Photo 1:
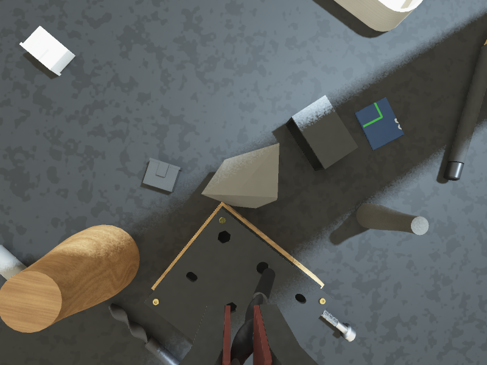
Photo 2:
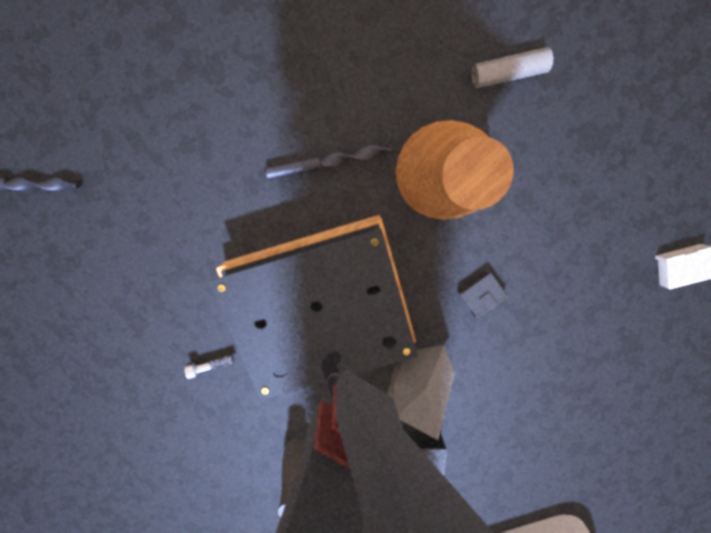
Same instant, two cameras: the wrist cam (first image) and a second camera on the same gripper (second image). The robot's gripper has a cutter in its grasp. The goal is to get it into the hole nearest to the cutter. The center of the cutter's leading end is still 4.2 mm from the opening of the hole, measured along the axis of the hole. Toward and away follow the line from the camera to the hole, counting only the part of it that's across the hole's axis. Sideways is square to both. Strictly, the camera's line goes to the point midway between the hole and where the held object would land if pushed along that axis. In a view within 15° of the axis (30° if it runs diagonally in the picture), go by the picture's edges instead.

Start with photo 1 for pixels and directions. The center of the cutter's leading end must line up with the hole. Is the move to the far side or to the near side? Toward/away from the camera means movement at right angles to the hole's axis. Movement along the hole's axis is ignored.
near side
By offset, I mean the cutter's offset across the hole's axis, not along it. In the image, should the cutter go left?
Yes
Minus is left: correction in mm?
-2.4 mm
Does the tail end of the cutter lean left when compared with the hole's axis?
yes
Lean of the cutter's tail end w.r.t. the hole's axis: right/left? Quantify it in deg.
left, 17.5°
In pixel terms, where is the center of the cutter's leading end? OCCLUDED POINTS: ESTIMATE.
(269, 273)
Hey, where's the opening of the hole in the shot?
(262, 268)
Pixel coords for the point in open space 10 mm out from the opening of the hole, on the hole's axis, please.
(265, 274)
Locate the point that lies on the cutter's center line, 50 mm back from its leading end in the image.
(251, 323)
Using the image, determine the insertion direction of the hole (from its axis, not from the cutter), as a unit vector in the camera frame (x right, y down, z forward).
[-0.06, 0.01, 1.00]
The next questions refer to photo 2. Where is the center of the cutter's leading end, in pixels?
(327, 364)
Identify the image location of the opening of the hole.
(334, 358)
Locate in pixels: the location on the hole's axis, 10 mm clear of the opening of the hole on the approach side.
(333, 367)
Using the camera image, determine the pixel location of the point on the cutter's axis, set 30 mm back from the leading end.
(334, 380)
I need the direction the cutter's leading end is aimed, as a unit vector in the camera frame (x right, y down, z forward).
[-0.18, 0.01, 0.98]
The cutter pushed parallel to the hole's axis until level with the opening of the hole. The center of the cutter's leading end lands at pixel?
(328, 360)
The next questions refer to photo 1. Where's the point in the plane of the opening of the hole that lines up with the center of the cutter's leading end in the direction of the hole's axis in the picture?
(268, 271)
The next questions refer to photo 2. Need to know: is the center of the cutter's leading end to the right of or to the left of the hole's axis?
left
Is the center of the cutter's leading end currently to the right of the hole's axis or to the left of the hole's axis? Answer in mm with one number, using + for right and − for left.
-3.5
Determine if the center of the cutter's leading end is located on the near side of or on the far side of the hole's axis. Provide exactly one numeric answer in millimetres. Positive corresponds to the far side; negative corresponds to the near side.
2.1
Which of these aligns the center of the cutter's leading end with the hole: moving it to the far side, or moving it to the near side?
near side
